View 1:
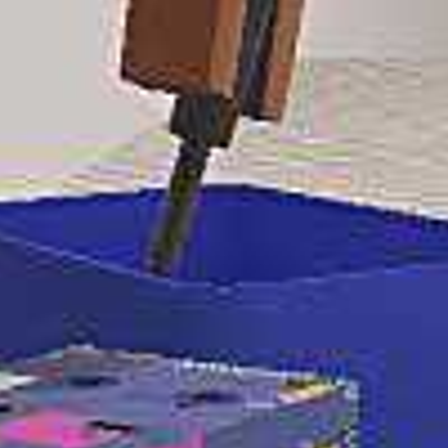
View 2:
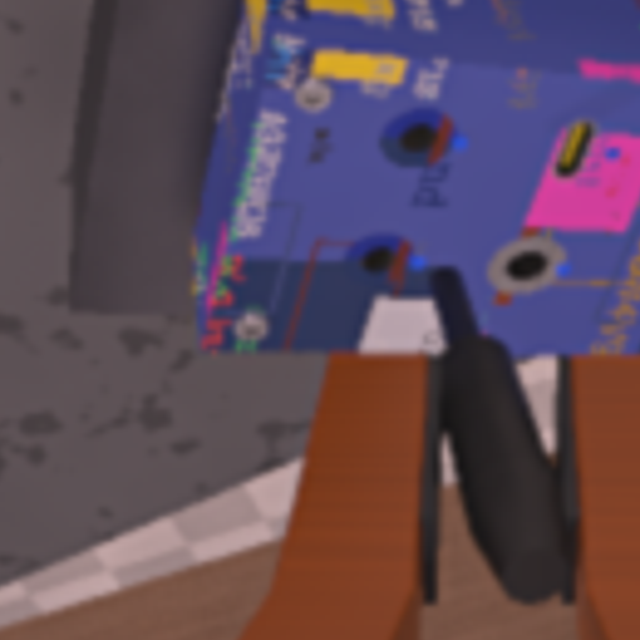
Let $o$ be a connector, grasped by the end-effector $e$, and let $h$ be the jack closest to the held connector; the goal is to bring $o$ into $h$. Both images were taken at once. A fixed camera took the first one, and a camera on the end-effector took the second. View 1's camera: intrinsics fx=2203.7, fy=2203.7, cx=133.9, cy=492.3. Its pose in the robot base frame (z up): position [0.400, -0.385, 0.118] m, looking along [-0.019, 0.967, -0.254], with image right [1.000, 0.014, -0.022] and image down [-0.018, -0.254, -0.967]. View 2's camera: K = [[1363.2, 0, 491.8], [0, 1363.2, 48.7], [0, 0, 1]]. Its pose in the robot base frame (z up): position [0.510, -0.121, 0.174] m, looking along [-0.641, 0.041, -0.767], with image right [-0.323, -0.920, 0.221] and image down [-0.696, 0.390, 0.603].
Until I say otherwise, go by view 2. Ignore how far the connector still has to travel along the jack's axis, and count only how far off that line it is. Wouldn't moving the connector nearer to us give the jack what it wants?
Yes
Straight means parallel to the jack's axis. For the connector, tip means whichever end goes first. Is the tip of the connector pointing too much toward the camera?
No
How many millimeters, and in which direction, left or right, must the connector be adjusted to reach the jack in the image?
1.3 mm, right
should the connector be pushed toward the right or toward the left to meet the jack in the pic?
toward the right
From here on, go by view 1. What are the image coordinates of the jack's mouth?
(206, 398)
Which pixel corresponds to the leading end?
(159, 271)
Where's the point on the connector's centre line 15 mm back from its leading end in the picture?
(191, 161)
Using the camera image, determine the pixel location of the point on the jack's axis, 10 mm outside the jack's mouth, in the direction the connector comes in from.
(205, 322)
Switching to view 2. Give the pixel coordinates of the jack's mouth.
(418, 138)
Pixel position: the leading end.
(444, 278)
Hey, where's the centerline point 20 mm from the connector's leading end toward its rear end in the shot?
(476, 382)
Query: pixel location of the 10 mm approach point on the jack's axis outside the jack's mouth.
(434, 197)
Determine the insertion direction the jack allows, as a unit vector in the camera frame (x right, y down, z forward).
[-0.22, -0.60, 0.77]
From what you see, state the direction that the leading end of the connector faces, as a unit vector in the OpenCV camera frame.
[-0.18, -0.35, 0.92]
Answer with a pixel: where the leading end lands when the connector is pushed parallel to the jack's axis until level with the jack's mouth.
(417, 178)
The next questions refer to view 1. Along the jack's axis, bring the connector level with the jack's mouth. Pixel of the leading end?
(162, 395)
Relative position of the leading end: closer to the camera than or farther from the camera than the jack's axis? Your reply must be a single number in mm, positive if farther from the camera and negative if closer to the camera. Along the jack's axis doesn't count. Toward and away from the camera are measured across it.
2.3
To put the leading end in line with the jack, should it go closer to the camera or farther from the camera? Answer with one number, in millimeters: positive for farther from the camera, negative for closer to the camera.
-2.3
